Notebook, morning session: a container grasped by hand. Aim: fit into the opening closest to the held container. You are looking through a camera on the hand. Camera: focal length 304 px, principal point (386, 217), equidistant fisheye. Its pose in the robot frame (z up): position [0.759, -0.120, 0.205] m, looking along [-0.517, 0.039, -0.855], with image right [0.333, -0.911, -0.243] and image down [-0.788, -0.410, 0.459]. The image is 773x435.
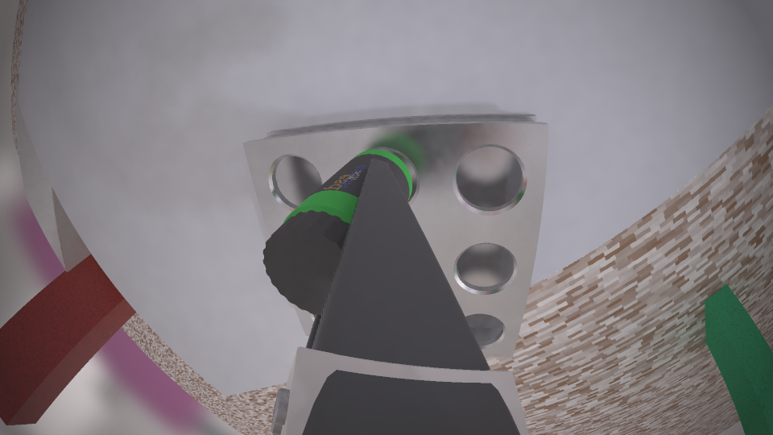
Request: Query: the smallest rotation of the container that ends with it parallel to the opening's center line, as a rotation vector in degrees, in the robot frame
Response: [0, 0, 0]
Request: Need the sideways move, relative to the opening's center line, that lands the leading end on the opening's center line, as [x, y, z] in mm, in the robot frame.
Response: [-4.8, -1.4, 0.0]
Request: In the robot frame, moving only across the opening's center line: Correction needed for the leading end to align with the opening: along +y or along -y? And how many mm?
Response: -y, 1.4 mm
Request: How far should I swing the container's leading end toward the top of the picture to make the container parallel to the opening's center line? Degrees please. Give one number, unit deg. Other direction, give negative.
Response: 0
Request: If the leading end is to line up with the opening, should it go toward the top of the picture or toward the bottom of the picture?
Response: down
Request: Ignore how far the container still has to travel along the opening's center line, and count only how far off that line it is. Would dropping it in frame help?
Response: Yes
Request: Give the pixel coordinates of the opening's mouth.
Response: (383, 182)
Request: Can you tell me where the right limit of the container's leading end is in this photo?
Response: (409, 184)
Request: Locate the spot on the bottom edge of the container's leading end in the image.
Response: (379, 209)
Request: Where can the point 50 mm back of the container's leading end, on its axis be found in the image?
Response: (347, 223)
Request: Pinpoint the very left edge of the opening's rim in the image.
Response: (352, 179)
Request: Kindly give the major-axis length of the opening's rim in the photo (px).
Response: 66 px
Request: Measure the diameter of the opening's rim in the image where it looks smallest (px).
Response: 59 px
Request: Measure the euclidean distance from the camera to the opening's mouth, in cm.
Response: 18.7 cm
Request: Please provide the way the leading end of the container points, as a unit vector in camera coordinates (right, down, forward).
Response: [0.24, -0.46, 0.85]
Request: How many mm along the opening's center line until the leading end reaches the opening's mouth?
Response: 12.7 mm
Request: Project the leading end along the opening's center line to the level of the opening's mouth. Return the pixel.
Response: (384, 174)
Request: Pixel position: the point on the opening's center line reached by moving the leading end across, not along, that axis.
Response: (378, 189)
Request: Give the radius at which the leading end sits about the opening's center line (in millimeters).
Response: 5.0 mm
